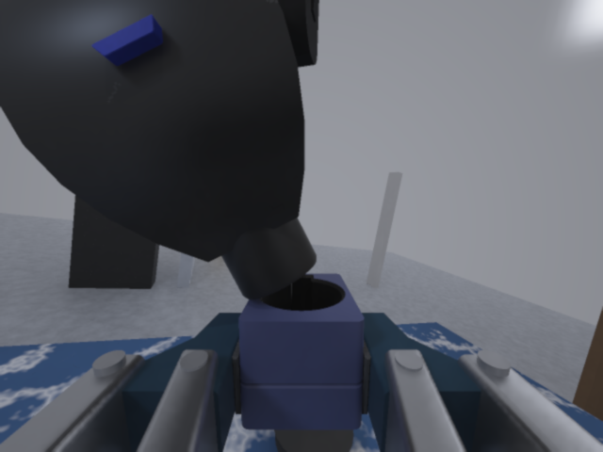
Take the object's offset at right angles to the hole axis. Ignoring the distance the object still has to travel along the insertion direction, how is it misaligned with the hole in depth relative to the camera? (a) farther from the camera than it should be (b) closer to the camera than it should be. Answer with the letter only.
b
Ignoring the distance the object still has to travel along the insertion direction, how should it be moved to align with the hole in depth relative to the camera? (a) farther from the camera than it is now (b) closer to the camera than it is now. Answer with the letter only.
a
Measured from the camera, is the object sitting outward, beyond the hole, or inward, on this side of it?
Inward
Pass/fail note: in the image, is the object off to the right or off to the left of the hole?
Off to the left
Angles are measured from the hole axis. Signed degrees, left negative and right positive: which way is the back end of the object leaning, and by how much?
-26.7°
